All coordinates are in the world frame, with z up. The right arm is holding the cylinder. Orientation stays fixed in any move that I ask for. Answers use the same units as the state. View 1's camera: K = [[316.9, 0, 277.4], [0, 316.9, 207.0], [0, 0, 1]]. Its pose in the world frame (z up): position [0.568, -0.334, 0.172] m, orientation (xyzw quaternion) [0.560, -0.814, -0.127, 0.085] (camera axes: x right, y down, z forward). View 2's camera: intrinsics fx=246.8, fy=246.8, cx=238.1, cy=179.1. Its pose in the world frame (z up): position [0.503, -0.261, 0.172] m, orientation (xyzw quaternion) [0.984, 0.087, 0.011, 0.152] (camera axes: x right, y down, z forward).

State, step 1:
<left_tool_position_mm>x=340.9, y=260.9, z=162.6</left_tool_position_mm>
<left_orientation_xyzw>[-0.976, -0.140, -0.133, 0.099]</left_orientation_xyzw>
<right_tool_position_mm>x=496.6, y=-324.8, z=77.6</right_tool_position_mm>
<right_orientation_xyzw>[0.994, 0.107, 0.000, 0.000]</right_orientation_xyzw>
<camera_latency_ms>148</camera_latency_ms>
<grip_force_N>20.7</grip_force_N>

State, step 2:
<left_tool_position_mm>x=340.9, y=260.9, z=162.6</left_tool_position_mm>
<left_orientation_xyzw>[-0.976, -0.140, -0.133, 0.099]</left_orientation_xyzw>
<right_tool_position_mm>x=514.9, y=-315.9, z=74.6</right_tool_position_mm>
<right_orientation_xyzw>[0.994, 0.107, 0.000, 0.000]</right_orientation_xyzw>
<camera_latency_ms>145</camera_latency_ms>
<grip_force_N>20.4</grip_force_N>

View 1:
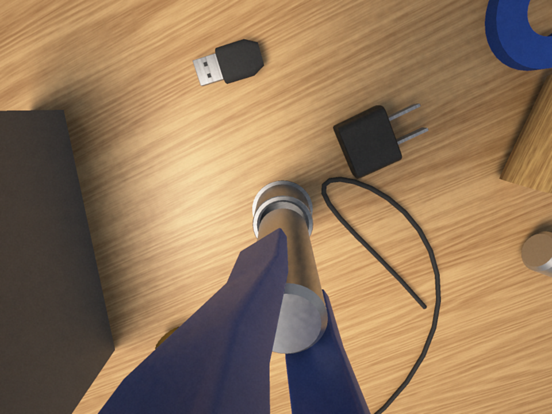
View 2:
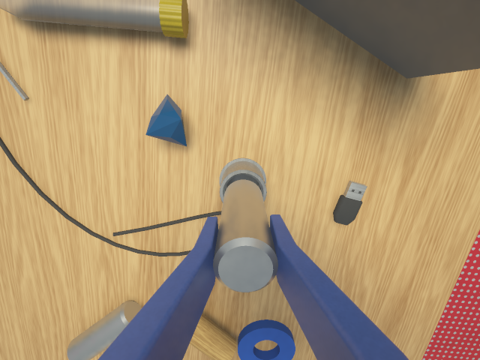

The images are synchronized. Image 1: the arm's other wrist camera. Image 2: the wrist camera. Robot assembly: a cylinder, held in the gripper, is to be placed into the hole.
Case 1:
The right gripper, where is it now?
x=514.9, y=-315.9, z=74.6
